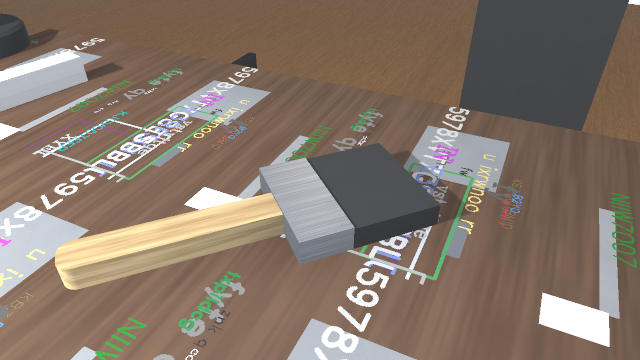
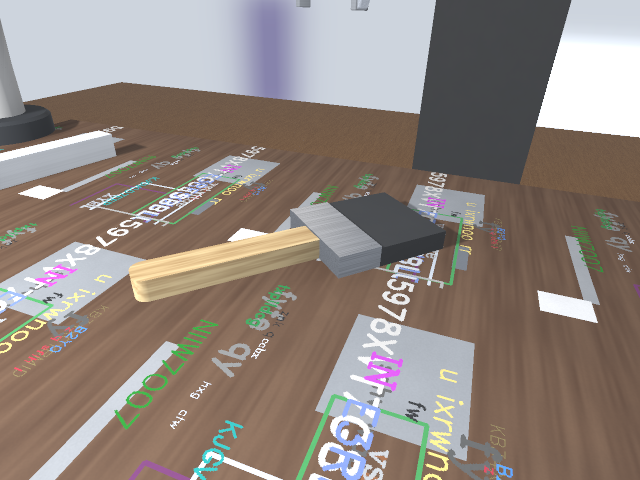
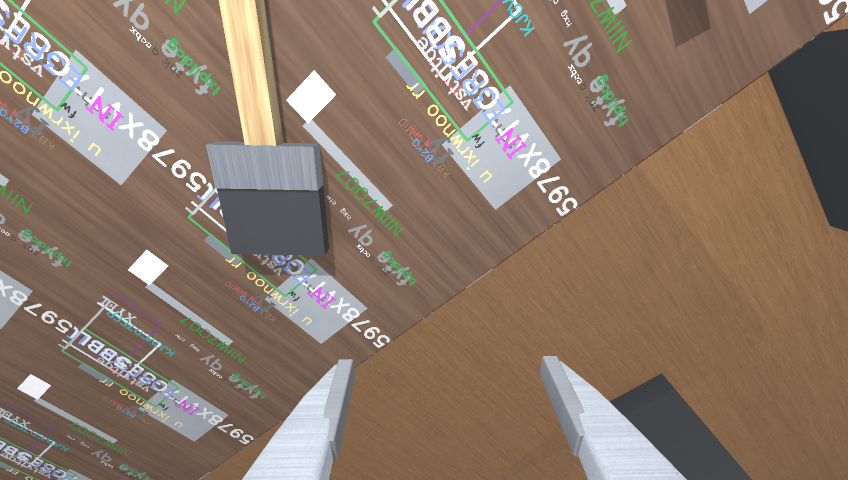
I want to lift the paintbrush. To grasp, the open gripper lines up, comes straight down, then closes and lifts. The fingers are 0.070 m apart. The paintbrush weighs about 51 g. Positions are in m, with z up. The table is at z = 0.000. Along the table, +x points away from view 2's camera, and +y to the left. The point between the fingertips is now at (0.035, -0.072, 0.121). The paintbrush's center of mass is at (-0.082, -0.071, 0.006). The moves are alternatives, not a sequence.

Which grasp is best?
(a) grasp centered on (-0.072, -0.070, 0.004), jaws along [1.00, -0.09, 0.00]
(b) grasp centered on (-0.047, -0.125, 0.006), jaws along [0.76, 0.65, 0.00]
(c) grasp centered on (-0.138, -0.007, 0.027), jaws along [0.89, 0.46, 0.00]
(a)
